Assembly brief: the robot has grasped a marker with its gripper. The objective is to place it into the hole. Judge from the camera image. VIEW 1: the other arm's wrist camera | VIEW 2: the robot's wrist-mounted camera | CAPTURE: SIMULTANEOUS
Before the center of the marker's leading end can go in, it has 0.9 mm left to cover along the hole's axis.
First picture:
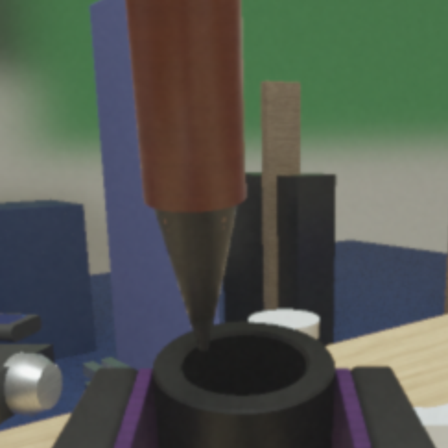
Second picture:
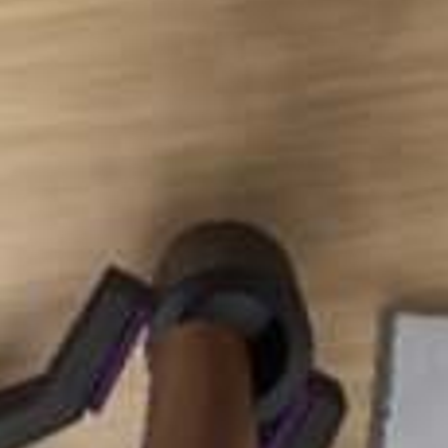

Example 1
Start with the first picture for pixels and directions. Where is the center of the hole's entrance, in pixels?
x=244, y=359
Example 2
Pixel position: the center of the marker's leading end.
x=203, y=349
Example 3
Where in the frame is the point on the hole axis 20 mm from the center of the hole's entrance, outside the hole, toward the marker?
x=241, y=235
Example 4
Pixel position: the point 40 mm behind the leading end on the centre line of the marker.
x=188, y=77
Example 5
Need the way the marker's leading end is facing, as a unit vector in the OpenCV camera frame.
[0.02, 0.91, 0.42]
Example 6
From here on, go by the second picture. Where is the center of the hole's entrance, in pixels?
x=229, y=351
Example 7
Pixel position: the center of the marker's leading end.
x=201, y=325
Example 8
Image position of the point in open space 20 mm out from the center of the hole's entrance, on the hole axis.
x=233, y=388
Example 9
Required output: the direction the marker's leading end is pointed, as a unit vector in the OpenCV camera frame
[-0.01, -0.40, 0.92]
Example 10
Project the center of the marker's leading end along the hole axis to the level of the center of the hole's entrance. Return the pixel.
x=201, y=324
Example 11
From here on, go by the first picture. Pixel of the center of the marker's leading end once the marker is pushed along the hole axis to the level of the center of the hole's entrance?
x=203, y=354
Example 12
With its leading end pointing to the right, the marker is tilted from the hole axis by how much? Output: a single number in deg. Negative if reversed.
0
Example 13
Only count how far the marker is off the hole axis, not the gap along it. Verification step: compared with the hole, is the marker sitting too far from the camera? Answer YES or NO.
YES
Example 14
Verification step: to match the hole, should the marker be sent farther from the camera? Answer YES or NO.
NO
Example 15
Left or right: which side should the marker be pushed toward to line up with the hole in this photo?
right
